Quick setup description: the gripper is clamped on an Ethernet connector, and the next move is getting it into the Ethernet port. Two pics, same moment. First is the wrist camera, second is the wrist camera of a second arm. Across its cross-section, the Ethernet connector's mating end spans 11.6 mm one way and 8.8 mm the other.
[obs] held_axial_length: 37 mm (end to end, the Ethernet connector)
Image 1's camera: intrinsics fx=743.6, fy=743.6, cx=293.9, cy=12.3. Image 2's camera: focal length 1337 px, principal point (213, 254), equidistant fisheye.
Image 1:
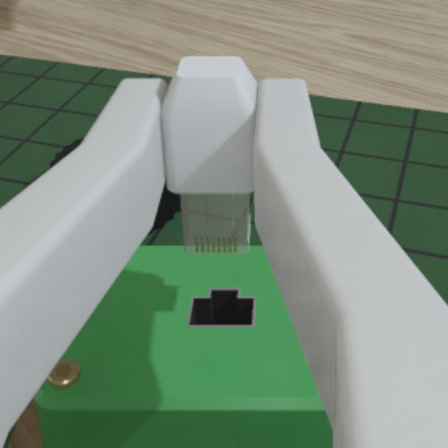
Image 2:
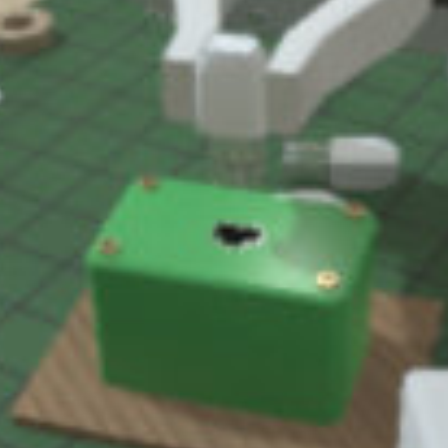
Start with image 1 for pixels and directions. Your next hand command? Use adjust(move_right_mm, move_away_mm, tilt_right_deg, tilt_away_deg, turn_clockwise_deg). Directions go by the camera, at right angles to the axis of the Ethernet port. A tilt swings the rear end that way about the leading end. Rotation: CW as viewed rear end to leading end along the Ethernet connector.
adjust(0.1, -0.1, 0, 0, 0)
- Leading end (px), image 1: (218, 242)
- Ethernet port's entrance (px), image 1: (222, 311)
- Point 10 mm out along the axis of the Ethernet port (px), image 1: (220, 271)
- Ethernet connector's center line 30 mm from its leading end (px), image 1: (211, 102)
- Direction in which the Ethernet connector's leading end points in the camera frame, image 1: [0.00, 0.92, 0.39]
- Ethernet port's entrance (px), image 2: (237, 233)
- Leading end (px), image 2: (236, 177)
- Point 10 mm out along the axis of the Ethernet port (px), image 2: (236, 200)
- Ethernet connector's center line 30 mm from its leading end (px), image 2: (233, 69)
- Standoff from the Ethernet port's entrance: 16.8 mm
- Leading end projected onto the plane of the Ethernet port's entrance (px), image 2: (237, 233)
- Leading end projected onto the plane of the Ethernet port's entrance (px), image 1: (221, 311)
